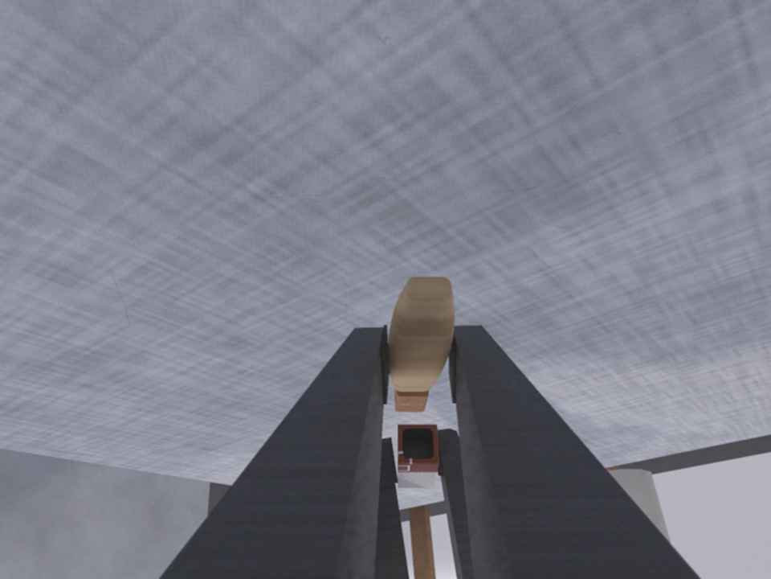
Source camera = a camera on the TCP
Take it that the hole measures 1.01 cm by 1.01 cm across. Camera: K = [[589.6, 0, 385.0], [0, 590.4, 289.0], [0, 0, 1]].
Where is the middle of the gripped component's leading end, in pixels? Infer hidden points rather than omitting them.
(409, 398)

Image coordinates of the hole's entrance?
(417, 443)

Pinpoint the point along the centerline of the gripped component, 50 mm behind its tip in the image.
(424, 314)

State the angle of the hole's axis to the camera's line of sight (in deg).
17°

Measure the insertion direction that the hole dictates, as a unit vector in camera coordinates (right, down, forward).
[0.01, 0.53, 0.85]

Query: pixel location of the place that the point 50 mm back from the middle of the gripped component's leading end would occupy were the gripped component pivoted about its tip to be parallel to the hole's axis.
(414, 315)

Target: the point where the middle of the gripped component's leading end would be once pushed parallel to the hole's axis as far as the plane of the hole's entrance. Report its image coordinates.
(407, 427)

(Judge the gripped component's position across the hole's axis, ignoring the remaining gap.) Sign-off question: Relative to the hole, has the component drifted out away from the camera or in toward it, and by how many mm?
Out away from the camera, 5 mm

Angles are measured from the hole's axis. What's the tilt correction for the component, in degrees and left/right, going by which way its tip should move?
3° right

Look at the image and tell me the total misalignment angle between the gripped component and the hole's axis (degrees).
3°
